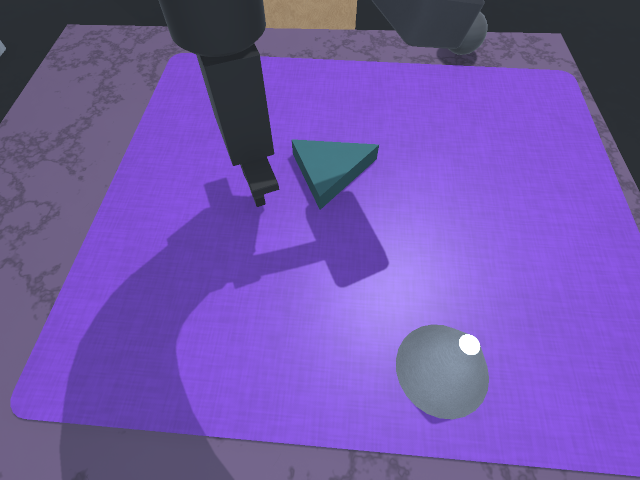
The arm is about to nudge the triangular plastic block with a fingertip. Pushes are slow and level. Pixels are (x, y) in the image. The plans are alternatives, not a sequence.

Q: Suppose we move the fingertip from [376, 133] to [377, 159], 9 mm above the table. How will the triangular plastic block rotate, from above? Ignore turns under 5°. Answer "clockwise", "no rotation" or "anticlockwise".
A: clockwise

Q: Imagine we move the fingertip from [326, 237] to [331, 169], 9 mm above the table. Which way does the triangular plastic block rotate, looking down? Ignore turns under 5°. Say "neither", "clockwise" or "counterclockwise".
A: clockwise

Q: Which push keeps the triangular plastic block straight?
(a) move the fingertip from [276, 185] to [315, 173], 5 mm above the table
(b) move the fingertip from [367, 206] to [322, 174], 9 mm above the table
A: (a)
